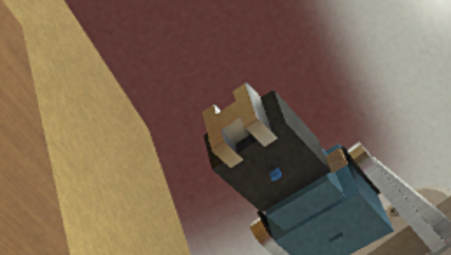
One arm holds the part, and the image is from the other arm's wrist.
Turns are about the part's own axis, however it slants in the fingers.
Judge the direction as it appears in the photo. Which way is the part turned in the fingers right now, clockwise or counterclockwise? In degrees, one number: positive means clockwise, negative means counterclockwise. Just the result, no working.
9
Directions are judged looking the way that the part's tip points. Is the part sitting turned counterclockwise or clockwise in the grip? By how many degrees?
Counterclockwise, 9°
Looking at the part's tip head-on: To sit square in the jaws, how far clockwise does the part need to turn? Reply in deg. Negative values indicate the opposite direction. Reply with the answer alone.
-9
